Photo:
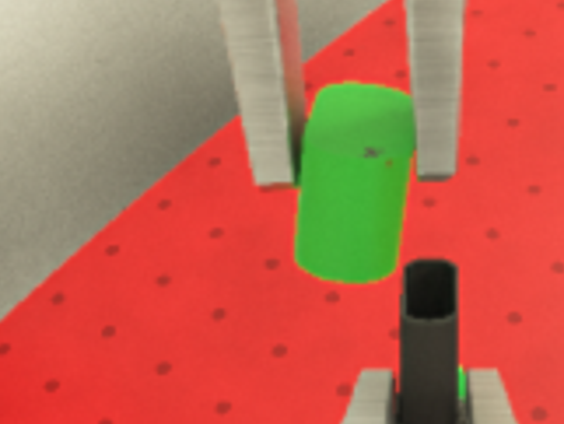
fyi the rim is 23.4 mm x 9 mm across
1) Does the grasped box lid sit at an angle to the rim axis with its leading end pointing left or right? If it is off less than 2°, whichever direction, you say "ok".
left
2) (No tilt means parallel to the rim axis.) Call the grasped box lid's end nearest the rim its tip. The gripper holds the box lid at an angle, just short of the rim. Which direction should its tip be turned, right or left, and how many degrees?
Right, 8 degrees
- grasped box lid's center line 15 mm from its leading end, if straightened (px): x=346, y=136
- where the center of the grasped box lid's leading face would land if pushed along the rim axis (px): x=352, y=305
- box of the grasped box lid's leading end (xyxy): [293, 192, 401, 284]
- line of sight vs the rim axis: 64°
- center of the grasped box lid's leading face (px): x=349, y=235
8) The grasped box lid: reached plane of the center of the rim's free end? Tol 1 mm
no
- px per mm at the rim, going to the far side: 2.9
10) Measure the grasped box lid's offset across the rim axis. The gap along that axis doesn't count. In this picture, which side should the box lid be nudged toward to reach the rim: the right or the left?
It should be nudged toward the right.
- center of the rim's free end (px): x=429, y=288
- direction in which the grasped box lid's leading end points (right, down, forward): [-0.14, 0.78, 0.61]
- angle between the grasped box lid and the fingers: 12°
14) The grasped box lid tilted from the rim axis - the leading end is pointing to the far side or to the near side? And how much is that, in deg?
far side, 4°
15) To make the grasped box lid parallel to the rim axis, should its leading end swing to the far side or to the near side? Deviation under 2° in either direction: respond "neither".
near side
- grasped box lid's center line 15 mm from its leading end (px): x=360, y=139
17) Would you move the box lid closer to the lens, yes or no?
No
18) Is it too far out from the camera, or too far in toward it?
Too far in toward the camera, 5.2 mm.
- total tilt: 9°
